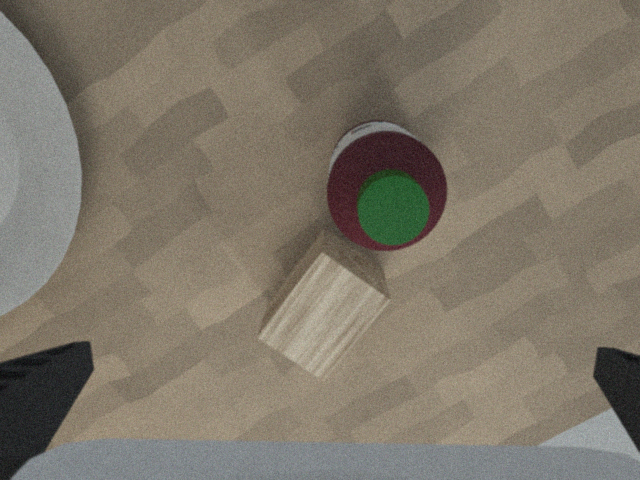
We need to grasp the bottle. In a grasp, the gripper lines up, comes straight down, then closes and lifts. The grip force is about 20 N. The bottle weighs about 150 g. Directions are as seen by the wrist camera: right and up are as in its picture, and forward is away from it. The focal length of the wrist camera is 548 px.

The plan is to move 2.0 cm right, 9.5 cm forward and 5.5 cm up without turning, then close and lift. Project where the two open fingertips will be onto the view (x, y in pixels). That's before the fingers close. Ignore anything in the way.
[248, 159] and [522, 159]

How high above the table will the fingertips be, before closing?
11.2 cm

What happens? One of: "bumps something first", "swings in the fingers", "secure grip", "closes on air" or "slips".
closes on air
